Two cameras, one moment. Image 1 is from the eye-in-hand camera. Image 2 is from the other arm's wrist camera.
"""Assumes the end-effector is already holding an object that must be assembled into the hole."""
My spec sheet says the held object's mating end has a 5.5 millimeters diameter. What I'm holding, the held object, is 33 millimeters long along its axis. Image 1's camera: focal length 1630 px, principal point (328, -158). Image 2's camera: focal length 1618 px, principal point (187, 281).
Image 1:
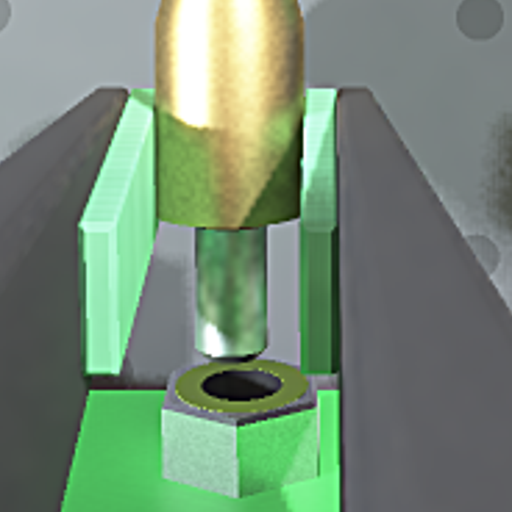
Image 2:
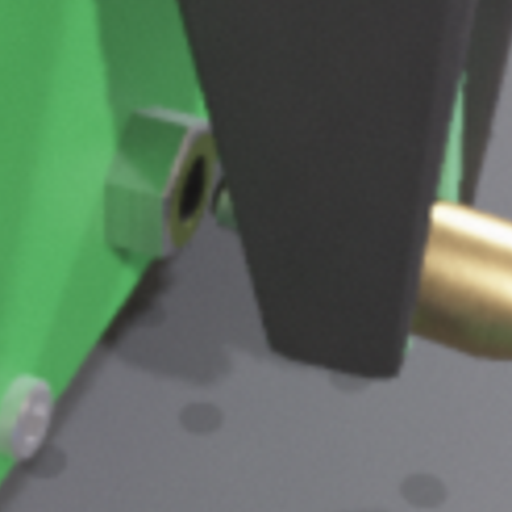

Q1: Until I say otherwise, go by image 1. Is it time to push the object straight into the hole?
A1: No. Swing the object's tail end 6° to the near side, pivoting on its tip. Move the object 0.7 mm right. Then push it straight in.
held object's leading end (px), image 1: (232, 356)
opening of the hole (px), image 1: (241, 385)
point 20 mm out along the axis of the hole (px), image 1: (239, 128)
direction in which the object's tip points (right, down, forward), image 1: [0.01, 1.00, -0.03]
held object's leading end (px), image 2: (219, 192)
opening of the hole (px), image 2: (192, 190)
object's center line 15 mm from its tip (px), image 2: (382, 250)
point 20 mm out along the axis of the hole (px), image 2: (414, 250)
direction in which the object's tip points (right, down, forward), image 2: [-0.92, -0.34, 0.22]
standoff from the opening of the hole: 2.2 mm
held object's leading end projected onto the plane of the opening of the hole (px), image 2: (196, 186)
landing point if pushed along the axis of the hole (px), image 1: (232, 384)
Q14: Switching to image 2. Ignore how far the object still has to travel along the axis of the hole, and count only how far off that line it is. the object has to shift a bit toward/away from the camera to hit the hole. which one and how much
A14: toward, 0.6 mm
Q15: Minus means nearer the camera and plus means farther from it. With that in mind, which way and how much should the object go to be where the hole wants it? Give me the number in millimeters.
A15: -0.6 mm
